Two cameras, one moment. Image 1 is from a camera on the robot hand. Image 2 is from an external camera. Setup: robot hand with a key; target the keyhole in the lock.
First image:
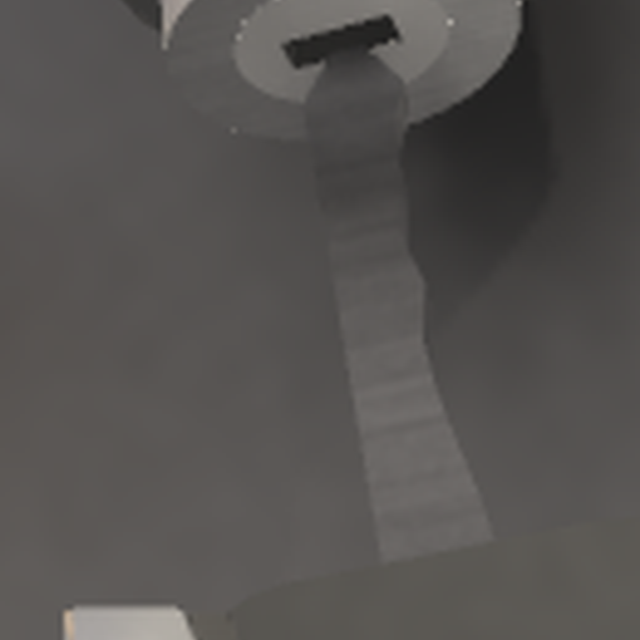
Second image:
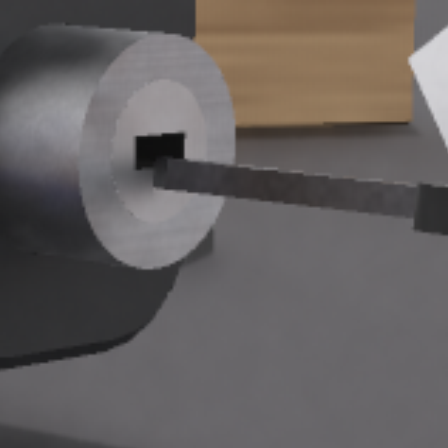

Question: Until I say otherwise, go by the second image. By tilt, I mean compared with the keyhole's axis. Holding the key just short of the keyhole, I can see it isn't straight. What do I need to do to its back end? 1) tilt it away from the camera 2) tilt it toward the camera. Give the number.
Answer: 2

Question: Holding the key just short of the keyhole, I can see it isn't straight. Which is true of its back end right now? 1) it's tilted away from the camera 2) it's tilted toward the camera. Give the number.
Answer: 1

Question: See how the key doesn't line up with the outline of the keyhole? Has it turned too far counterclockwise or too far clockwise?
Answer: clockwise

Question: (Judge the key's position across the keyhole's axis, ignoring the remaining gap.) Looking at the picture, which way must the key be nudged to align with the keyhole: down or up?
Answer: Up
